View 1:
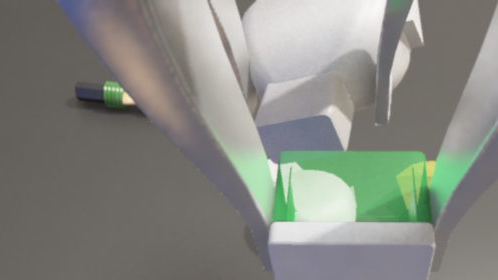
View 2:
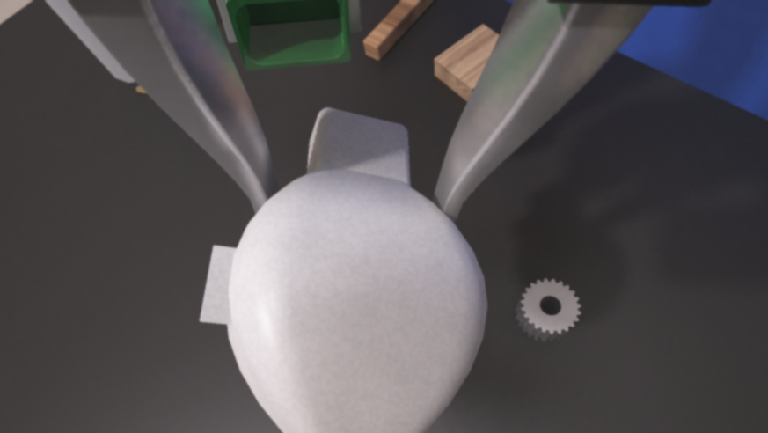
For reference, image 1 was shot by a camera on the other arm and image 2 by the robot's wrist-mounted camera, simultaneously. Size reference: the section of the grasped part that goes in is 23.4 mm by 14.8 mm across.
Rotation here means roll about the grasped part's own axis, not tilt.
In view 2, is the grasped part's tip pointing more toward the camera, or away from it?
away

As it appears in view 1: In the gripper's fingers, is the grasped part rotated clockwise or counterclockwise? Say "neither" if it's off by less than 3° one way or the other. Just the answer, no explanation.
counterclockwise
